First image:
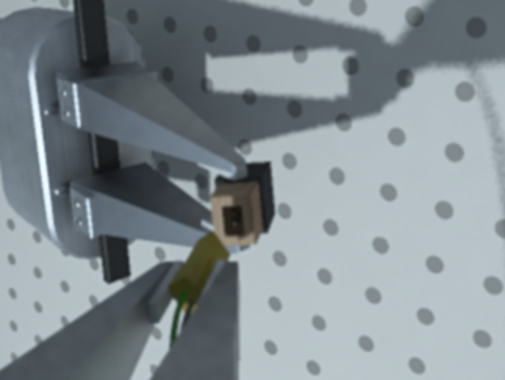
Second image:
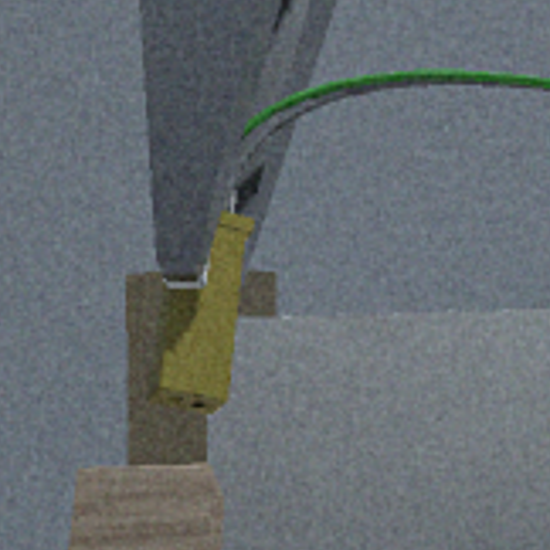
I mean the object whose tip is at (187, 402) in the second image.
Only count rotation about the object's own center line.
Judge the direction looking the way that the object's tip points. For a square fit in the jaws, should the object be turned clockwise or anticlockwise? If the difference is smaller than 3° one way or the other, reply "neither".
clockwise
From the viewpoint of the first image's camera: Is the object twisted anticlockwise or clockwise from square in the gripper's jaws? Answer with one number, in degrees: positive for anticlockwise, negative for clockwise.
+31.6
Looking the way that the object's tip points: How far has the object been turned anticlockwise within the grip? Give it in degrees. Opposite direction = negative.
+31.6
